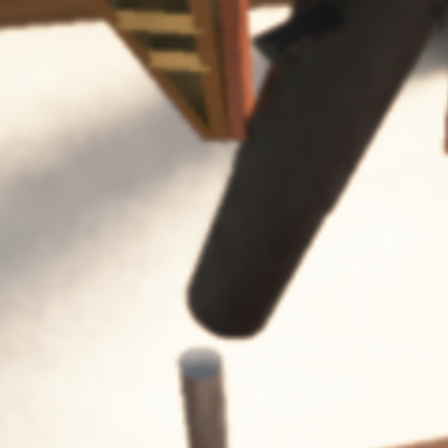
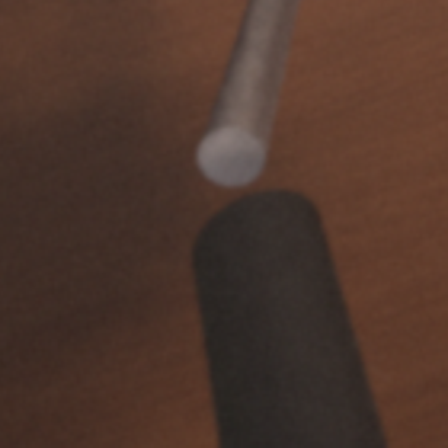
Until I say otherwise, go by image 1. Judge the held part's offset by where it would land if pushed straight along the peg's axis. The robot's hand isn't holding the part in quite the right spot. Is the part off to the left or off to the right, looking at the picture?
It's off to the right.
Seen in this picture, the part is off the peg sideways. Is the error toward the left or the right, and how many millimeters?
Toward the right, 4.1 mm
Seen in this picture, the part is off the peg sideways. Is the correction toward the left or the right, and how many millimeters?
Toward the left, 4.1 mm
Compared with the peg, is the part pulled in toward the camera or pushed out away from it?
Pulled in
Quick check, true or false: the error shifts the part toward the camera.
True
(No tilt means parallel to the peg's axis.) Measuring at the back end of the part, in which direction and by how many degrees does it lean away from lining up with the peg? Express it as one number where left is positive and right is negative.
-17°
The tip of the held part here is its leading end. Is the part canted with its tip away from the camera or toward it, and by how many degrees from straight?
Tip away from the camera, 14°
